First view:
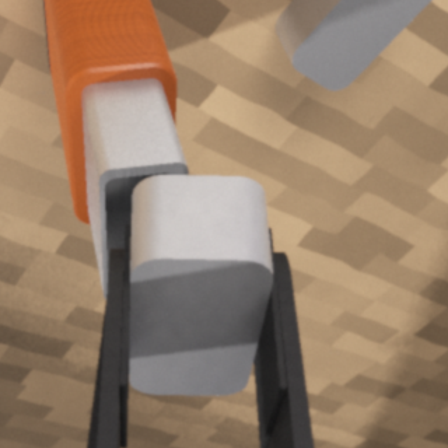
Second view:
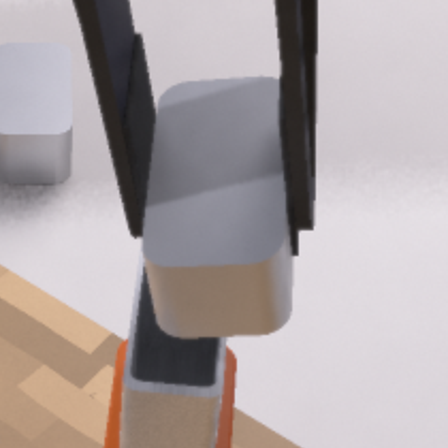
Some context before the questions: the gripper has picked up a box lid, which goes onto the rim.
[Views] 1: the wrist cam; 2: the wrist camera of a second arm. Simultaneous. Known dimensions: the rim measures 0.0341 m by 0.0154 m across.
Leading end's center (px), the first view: (192, 255)
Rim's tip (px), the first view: (143, 237)
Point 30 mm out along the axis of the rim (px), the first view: (174, 370)
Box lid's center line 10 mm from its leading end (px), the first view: (193, 303)
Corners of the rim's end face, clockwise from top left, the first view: (98, 170), (189, 161), (180, 293), (103, 303)
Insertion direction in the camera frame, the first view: [-0.16, -0.75, 0.65]
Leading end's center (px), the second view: (228, 241)
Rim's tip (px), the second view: (179, 315)
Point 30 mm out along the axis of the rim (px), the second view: (193, 169)
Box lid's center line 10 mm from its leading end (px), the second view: (222, 196)
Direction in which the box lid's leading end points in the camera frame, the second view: [0.20, 0.60, 0.78]
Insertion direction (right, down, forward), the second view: [0.01, 0.66, 0.75]
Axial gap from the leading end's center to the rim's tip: 11.3 mm
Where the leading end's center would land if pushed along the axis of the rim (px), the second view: (222, 293)
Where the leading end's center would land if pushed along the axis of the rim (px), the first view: (179, 209)
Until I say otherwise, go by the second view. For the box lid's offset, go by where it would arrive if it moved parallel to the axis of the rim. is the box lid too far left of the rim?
no
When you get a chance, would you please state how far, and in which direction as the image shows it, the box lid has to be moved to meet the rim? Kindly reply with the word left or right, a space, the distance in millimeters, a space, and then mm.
left 6.4 mm
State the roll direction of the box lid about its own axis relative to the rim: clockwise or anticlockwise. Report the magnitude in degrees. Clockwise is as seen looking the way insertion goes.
0.0°
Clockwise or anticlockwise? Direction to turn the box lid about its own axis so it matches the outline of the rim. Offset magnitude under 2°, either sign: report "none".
none
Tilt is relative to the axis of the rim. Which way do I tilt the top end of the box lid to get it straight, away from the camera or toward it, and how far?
Away from the camera, 5.6 degrees
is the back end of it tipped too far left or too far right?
left
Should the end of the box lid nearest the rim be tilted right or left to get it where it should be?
left
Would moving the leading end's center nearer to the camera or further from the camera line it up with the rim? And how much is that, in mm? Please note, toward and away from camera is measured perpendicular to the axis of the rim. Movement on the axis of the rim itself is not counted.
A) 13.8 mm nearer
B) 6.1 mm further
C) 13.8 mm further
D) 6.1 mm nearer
D
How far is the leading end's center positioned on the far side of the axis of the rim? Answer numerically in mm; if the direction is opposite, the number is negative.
+6.1
